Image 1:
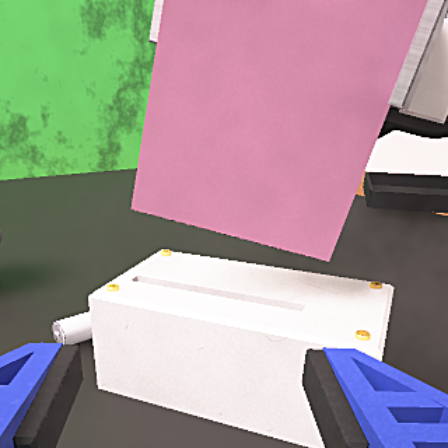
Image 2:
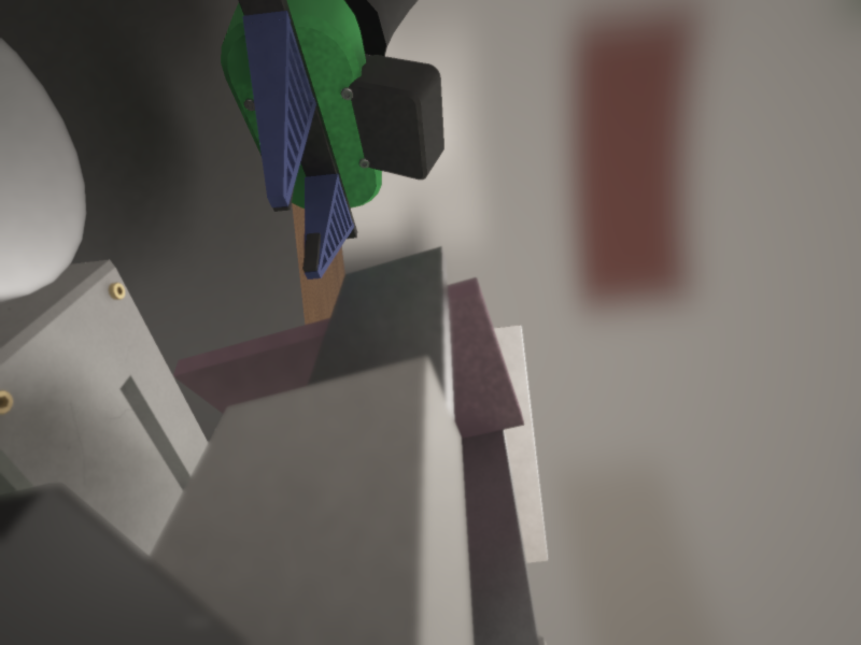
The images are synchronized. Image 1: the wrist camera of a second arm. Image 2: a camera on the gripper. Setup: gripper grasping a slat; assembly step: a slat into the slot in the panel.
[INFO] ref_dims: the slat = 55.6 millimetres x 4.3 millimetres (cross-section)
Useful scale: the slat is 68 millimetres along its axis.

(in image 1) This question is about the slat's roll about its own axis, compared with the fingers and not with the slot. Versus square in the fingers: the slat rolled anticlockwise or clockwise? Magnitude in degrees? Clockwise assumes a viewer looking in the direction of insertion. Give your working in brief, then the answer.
Across its leading end, its midline runs from (132, 207) to (328, 259)
Square in the fingers, that would run from (142, 202) to (327, 268)
So it's rolled about 16° anticlockwise
Answer: Anticlockwise, 16°

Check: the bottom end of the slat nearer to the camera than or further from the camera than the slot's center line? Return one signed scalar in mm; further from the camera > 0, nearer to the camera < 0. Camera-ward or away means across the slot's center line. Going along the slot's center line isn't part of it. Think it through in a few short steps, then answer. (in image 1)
Image 1: leading end at (230, 233), slot at (213, 292)
Image 2: leading end at (249, 426), slot at (175, 464)
Let g be the gap along the axis, d the offset away from image 1's camera, and s the offset to the right in image 1
s ≈ 4.3 mm
In image 1 it looks 16.2 mm out along the axis: 0.92 g + 0.39 d - 0.01 s = 16.2
In image 2 it looks -7.5 mm across the axis (down is positive): 0.92 d - 0.4 s = -7.5
Solving: g = 20.3 mm, d = -6.3 mm
Answer: -6.3

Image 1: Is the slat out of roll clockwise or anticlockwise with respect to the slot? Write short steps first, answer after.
Across its leading end, its midline runs from (132, 207) to (328, 259)
Matched to the slot, that would run from (142, 202) to (327, 268)
So it's rolled about 16° anticlockwise
Answer: Anticlockwise

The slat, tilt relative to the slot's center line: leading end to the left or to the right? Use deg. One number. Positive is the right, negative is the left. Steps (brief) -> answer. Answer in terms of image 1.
Leading end at (230, 233)
50 mm back along its center line: (287, 20)
If it were straight, that would be at (240, 15)
The difference has a component of 47.6 px to the right
At about 4.49 px/mm, that's 47.6 / 4.49 = 10.6 mm
Its rear end leans asin(10.6 / 50) = 12° that way, so its leading end points to the left
Answer: -12

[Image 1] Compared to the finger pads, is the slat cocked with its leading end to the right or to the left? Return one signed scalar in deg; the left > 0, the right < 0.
0

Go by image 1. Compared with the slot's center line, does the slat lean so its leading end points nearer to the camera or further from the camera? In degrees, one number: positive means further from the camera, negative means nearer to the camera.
+1

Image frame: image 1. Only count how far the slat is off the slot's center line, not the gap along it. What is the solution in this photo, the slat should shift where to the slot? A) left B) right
A

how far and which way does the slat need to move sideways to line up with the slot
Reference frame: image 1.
4.3 mm left
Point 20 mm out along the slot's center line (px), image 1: (215, 227)
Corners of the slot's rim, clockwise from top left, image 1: (129, 280), (137, 275), (305, 305), (302, 311)
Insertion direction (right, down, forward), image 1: [-0.01, 0.88, 0.48]
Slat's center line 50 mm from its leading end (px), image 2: (432, 381)
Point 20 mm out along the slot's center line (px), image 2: (251, 455)
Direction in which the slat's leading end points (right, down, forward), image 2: [-0.95, 0.25, 0.17]
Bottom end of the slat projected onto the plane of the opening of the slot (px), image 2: (172, 434)
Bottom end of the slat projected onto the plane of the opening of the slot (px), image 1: (227, 301)

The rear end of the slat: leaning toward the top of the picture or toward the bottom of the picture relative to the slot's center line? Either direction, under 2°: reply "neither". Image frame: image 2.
Up

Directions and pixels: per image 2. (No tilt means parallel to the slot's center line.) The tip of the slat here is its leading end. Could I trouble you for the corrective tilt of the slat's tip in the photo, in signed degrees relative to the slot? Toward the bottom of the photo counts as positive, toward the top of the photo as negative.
-6°
